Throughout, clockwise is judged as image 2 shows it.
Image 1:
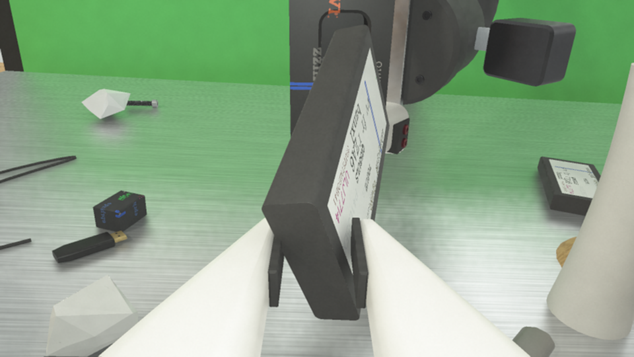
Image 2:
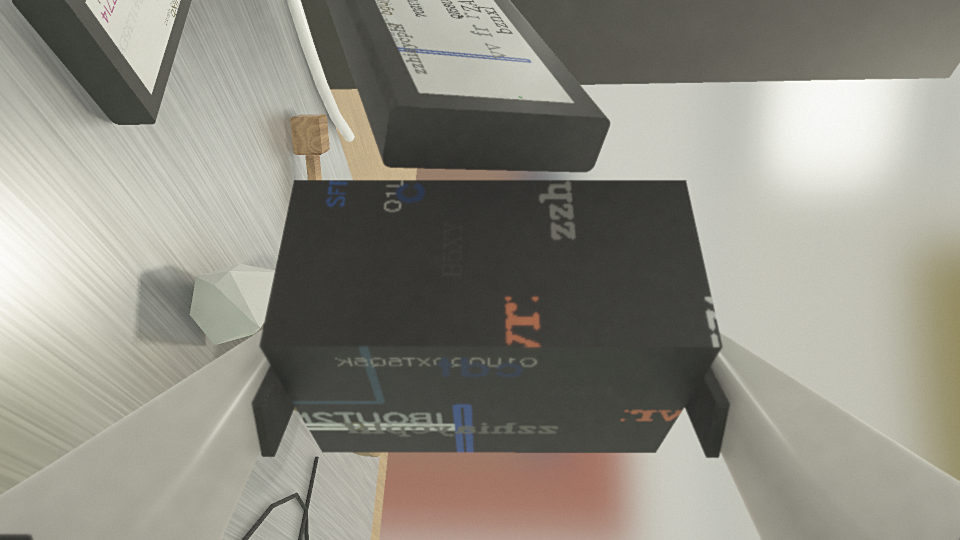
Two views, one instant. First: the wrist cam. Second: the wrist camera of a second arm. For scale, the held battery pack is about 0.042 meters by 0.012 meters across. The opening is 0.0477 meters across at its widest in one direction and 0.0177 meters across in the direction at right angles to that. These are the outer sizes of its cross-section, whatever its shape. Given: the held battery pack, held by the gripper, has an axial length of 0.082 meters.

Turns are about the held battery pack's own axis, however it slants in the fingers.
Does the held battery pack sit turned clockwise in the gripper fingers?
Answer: yes
